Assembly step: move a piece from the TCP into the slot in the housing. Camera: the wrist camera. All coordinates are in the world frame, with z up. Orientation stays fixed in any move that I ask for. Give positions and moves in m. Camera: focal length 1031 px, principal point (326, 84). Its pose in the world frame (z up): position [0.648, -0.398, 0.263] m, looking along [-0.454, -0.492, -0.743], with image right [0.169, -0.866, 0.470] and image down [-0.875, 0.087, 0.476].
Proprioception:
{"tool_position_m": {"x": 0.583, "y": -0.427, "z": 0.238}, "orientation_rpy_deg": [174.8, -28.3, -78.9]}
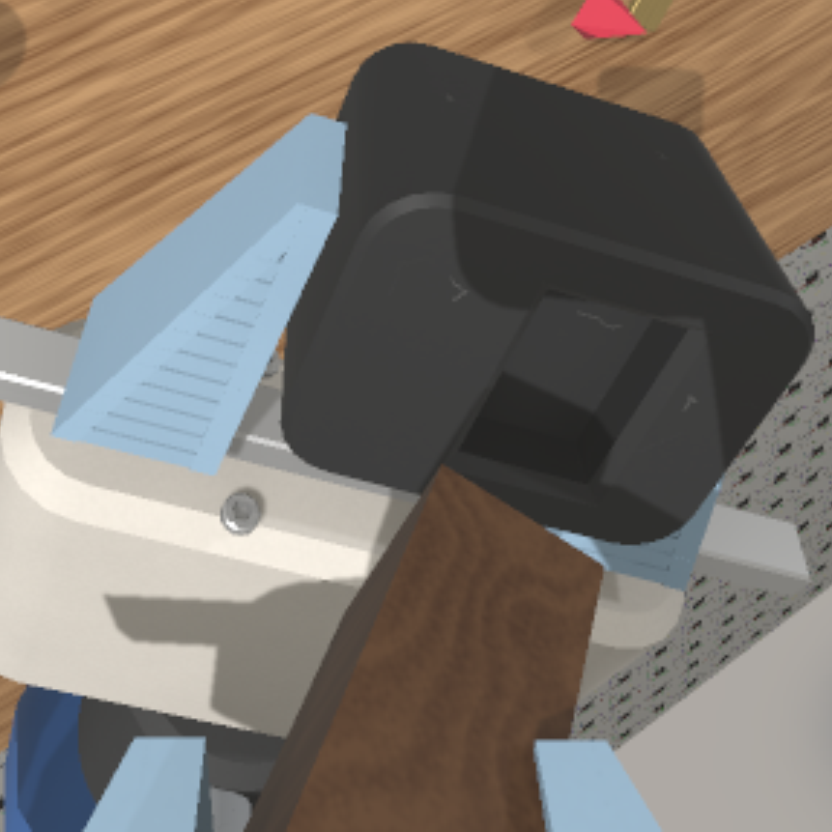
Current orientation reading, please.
[174.8, -28.3, -78.9]
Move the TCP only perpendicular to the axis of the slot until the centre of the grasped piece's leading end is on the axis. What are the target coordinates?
{"x": 0.584, "y": -0.438, "z": 0.244}
